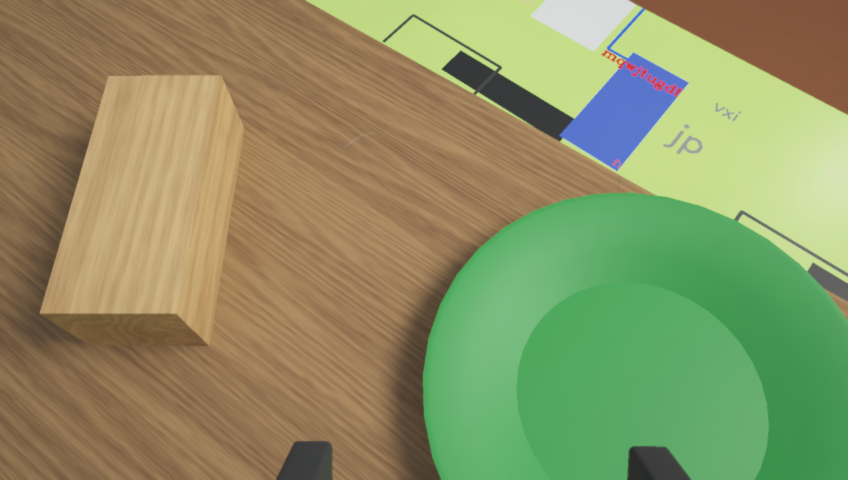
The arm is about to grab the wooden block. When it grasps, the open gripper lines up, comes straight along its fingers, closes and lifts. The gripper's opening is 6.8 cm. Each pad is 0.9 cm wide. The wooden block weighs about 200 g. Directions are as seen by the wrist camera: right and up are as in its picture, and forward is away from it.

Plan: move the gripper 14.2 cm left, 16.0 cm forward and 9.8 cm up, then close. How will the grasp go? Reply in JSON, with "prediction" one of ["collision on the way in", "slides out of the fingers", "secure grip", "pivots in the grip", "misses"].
{"prediction": "secure grip"}

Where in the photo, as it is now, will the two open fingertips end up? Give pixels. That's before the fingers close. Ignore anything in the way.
(84, 145) and (225, 145)

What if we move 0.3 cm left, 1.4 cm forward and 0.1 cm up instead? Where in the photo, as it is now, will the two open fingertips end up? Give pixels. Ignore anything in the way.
(330, 441) and (599, 445)

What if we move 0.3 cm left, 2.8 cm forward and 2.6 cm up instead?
(338, 336) and (585, 339)
